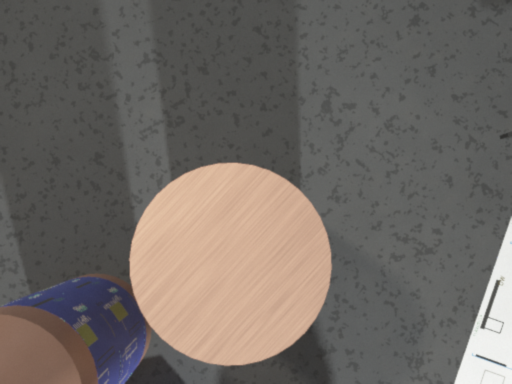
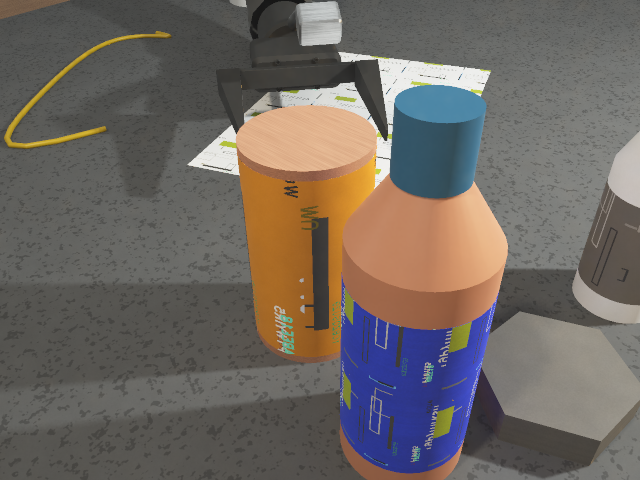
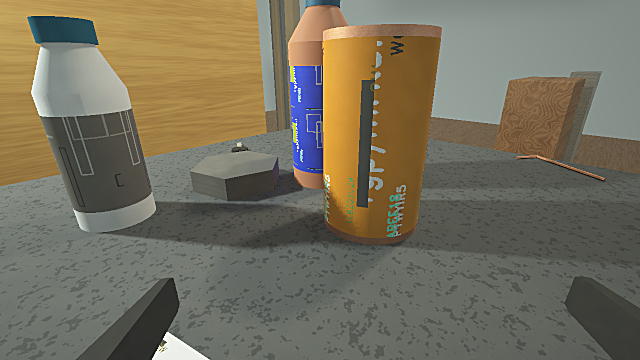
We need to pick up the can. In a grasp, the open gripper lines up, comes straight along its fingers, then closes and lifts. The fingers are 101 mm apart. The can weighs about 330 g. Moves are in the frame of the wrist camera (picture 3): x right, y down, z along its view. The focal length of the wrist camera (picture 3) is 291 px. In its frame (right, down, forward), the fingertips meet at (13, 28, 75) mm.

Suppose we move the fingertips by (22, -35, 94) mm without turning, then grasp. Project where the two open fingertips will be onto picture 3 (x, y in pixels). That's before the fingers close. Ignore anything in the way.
(293, 170) and (468, 168)

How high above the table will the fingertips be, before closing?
48 mm

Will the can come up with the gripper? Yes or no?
No

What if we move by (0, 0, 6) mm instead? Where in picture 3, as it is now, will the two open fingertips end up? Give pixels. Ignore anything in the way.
(187, 282) and (549, 281)

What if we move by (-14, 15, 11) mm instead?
(148, 326) and (492, 326)
